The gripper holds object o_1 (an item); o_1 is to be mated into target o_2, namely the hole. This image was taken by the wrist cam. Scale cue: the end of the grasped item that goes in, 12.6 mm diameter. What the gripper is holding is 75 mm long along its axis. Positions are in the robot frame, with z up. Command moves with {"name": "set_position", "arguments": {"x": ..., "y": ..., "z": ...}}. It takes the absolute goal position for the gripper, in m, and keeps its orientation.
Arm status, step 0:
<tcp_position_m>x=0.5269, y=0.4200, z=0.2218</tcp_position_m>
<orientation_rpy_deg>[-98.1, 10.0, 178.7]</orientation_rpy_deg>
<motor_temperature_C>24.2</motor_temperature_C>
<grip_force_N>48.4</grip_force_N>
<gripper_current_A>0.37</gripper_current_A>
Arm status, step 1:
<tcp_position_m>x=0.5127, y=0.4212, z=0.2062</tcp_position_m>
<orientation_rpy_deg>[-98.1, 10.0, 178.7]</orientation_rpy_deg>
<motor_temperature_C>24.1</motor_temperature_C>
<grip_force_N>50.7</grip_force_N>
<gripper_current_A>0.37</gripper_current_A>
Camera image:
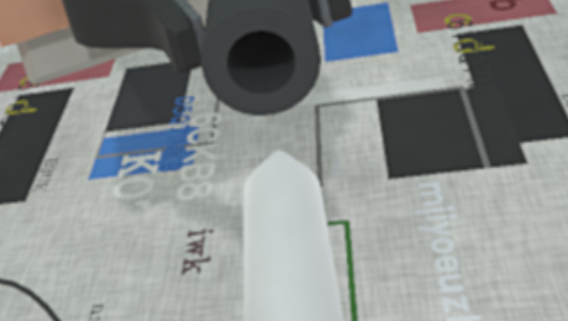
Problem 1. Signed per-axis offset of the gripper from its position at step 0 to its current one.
x=-0.0142, y=0.0012, z=-0.0156
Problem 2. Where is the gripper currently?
x=0.5127, y=0.4212, z=0.2062
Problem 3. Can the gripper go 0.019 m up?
{"name": "set_position", "arguments": {"x": 0.5127, "y": 0.4212, "z": 0.2252}}
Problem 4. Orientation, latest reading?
[-98.1, 10.0, 178.7]
